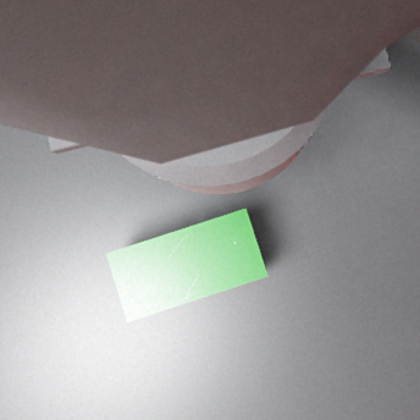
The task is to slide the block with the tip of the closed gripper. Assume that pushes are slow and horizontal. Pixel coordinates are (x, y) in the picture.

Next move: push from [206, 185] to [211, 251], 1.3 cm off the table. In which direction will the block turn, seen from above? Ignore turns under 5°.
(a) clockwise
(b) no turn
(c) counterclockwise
a
